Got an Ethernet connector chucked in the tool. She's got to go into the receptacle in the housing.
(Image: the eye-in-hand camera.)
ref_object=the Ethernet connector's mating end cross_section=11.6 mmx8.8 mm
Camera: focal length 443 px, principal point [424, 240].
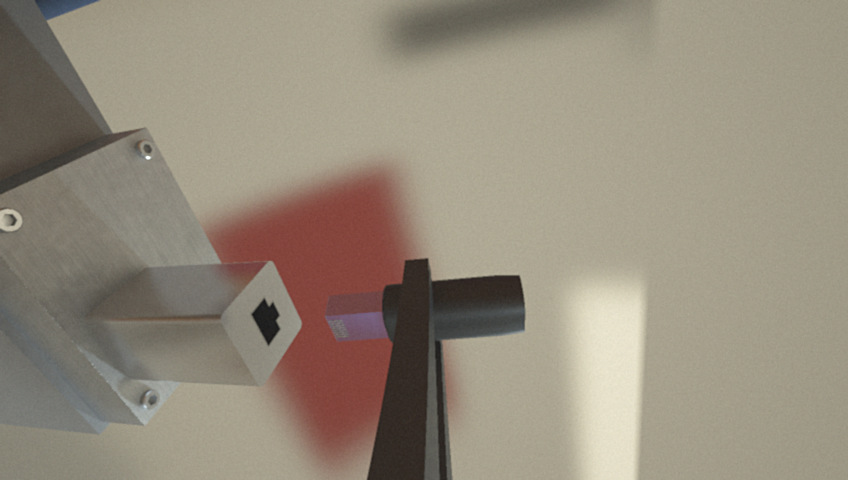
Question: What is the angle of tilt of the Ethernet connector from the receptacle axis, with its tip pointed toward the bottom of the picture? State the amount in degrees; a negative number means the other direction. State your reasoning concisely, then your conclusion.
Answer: Tip at [332, 318]
30 mm back along its center line: [445, 309]
If it were straight, that would be at [441, 318]
The difference has a component of 9.0 px toward the top of the picture
At about 4.03 px/mm, that's 9.0 / 4.03 = 2.2 mm
Its tail end leans asin(2.2 / 30) = 4° that way, so its tip points toward the bottom of the picture
=> 4
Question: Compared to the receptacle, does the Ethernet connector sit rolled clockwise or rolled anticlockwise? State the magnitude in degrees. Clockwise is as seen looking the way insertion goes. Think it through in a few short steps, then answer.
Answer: Across its tip, its midline runs from [330, 333] to [335, 305]
Matched to the receptacle, that would run from [329, 330] to [336, 308]
So it's rolled about 13° anticlockwise
=> Anticlockwise, 13°
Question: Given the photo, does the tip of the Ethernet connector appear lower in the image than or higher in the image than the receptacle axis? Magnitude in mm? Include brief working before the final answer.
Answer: Tip at [332, 318], receptacle at [266, 322]
Gap along the axis ≈ 21.0 mm
Pushed straight in, it lands at [266, 319]
Its miss has a component of 2.9 px toward the top of the picture
Scale that way ≈ 3.64 px/mm
Offset = 2.9 / 3.64 = 0.8 mm
=> Higher, 0.8 mm
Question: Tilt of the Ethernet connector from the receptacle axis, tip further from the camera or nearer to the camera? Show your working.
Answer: If it were straight, the Ethernet connector would be seen about 60° from end-on
It's seen about 72° from end-on
Its tail end leans 72 - 60 = 12° further from the camera, so its tip points nearer to the camera
=> Nearer
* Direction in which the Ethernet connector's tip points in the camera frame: [-0.99, 0.10, 0.10]
